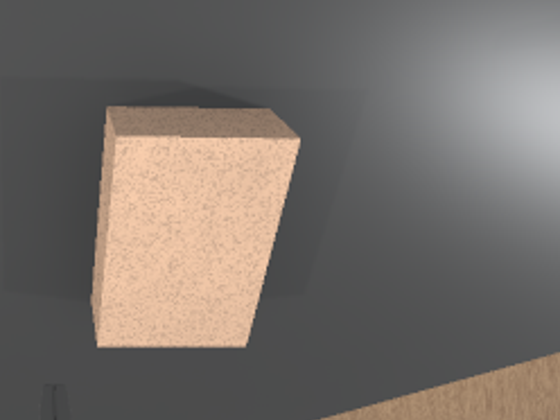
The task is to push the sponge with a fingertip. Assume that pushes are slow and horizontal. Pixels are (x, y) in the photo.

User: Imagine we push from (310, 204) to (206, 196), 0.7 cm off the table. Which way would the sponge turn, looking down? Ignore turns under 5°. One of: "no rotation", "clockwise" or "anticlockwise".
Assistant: anticlockwise
